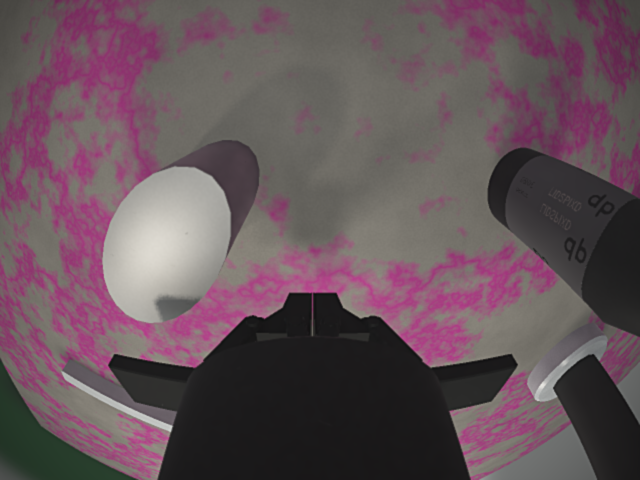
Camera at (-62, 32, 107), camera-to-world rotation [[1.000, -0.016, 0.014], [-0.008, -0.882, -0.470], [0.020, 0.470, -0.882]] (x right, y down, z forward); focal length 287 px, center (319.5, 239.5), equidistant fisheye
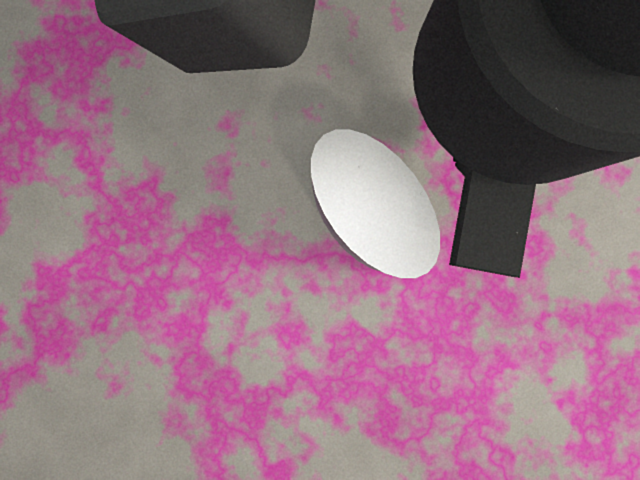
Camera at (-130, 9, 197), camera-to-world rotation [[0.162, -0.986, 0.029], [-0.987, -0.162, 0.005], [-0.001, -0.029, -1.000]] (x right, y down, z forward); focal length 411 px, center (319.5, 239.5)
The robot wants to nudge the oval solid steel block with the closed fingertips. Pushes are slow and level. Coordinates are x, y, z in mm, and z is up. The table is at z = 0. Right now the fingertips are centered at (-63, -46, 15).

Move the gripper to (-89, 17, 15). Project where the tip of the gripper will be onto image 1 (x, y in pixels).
(231, 148)

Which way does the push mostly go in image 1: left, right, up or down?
up

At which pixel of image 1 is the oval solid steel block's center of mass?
(182, 228)

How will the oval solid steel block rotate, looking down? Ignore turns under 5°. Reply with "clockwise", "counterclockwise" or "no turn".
counterclockwise
